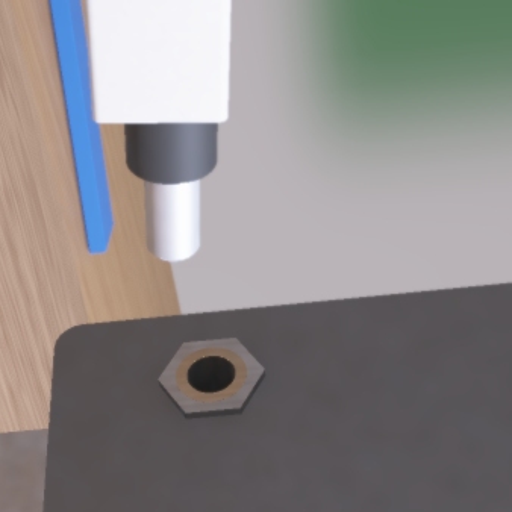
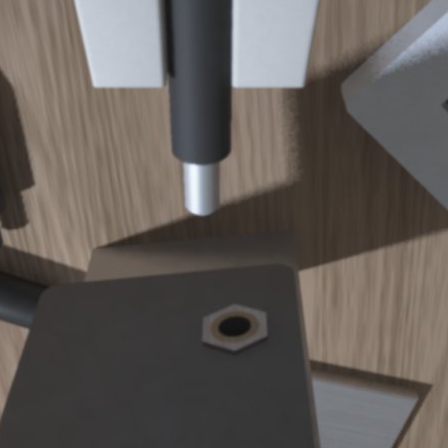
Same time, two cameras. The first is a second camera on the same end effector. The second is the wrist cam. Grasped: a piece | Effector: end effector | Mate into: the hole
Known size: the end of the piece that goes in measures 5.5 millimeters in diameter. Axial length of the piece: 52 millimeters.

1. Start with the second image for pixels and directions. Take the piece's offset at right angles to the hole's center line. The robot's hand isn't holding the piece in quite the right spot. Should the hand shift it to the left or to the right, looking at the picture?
It should shift it to the right.

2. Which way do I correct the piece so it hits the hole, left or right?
right

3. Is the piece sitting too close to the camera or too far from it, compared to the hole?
Too far

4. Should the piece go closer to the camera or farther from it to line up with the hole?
Closer

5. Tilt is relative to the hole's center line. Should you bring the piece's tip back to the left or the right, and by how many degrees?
The right, 6°

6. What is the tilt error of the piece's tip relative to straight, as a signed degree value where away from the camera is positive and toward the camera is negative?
+7°

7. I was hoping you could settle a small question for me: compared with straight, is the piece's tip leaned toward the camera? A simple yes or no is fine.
No
